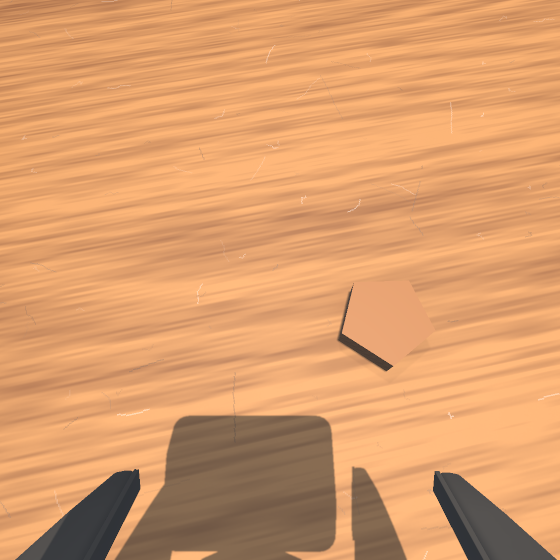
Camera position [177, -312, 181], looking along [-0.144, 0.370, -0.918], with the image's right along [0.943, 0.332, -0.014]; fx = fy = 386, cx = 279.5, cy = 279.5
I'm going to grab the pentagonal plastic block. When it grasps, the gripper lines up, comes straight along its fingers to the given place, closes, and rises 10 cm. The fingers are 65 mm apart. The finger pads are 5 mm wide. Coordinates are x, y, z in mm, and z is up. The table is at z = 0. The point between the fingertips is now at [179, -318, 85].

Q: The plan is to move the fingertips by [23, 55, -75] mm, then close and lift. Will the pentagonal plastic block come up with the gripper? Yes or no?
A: No

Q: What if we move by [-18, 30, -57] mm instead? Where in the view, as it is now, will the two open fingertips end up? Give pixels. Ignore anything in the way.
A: [185, 369] and [351, 369]

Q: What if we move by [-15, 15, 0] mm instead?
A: [114, 392] and [383, 393]
